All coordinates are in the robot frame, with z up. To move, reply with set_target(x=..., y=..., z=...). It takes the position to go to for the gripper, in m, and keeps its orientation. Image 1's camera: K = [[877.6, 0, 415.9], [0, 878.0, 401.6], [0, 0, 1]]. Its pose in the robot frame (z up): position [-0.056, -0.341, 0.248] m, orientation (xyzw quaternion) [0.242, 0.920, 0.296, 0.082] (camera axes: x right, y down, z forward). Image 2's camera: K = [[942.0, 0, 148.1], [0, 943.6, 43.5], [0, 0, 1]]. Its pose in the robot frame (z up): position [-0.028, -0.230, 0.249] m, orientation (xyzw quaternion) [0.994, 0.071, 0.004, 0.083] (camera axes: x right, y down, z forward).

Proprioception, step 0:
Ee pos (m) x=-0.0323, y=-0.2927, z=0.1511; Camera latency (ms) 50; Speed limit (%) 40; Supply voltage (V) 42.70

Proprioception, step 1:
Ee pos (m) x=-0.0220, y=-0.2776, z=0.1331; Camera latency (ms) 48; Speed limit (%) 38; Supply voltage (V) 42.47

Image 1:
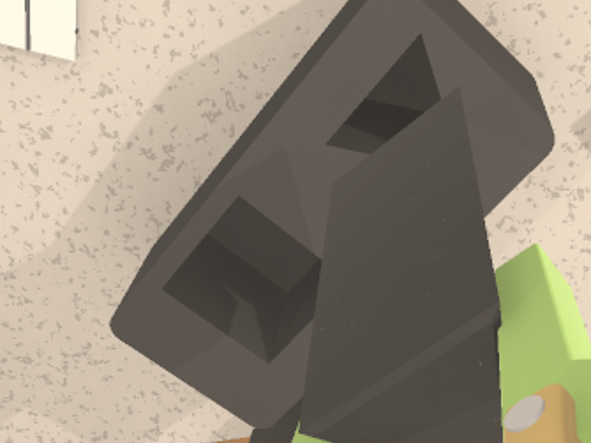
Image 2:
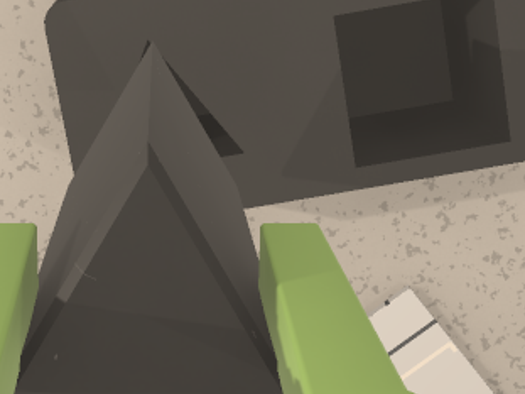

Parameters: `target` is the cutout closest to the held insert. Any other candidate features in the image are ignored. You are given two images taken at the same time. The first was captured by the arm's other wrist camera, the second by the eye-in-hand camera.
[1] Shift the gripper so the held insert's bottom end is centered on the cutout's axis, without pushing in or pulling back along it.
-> set_target(x=-0.0189, y=-0.2816, z=0.1331)
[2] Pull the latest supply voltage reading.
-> 42.47 V
